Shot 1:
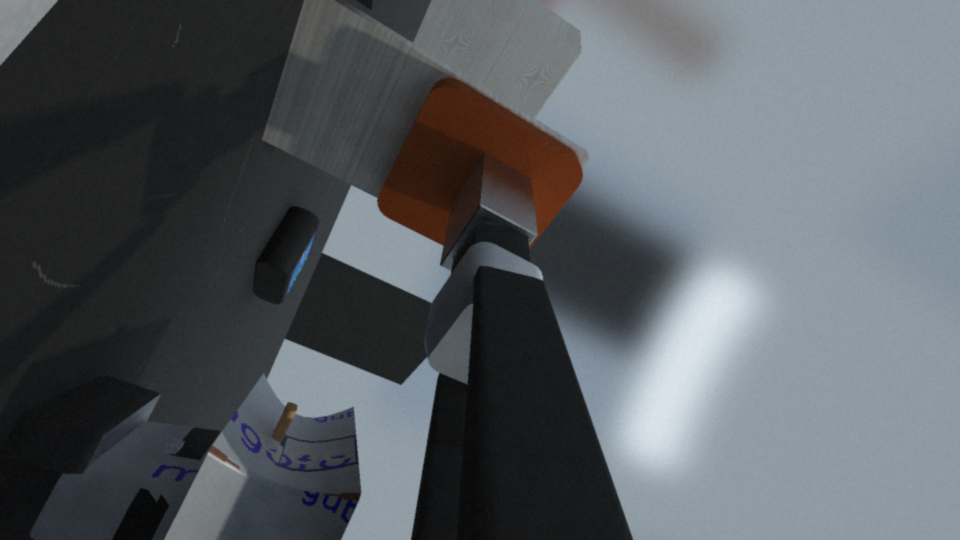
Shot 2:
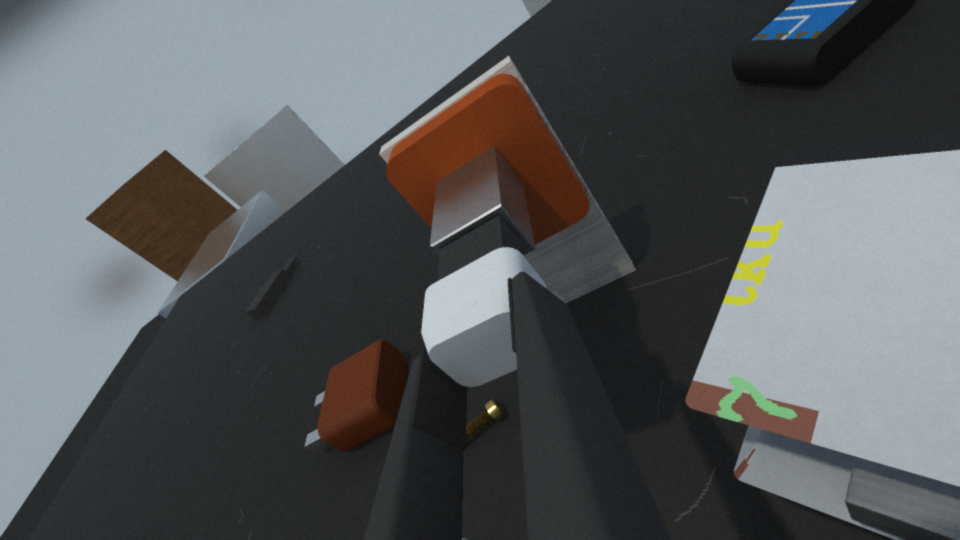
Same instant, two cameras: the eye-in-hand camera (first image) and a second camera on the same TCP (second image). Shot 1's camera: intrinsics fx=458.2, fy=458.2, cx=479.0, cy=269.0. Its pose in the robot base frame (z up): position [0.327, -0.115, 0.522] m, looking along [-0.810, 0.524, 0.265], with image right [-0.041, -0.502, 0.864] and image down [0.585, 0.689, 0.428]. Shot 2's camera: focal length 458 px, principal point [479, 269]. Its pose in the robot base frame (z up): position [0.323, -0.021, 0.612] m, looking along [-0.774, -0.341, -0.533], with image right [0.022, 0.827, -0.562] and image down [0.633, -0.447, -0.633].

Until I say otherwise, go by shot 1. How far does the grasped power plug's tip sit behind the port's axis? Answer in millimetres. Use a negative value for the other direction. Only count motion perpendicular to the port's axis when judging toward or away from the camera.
+0.1
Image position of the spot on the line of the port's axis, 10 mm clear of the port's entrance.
[486, 274]
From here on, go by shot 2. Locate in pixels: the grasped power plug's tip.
[483, 249]
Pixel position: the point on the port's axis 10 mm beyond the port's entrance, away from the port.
[484, 273]
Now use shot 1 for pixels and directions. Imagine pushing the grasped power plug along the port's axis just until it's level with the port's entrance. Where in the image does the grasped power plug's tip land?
[487, 251]
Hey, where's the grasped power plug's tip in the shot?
[487, 253]
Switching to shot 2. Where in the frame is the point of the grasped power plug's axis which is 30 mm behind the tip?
[488, 338]
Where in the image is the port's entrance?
[483, 248]
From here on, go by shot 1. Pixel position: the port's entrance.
[487, 251]
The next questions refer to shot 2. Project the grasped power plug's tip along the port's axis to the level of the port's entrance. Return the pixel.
[483, 247]
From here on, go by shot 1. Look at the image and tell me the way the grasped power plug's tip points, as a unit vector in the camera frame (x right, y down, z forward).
[0.05, -0.58, 0.81]
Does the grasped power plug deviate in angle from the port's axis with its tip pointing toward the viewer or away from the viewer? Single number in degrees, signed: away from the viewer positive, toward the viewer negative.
0
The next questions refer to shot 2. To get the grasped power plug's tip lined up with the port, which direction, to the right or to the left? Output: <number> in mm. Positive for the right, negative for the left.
0.0
